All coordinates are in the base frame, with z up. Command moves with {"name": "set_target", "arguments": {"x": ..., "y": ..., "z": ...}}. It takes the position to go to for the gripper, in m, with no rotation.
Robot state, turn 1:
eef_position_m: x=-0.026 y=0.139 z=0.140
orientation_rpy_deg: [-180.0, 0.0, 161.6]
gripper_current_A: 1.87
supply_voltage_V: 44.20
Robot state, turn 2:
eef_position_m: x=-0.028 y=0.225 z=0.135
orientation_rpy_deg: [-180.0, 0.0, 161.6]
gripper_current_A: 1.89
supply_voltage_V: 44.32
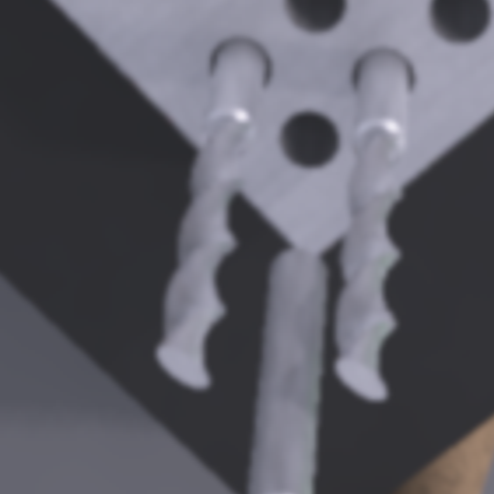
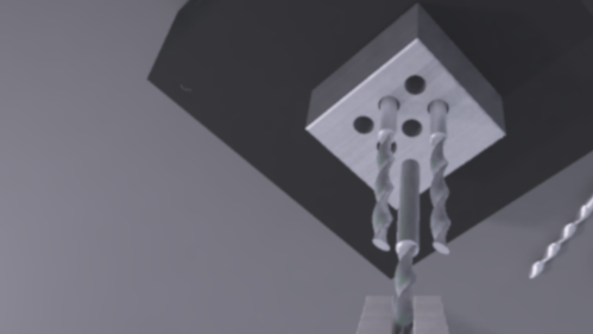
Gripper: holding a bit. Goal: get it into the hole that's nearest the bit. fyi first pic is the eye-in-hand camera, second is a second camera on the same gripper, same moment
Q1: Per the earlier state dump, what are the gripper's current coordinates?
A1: x=-0.028 y=0.225 z=0.135
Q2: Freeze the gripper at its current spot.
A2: {"name": "set_target", "arguments": {"x": -0.028, "y": 0.225, "z": 0.135}}
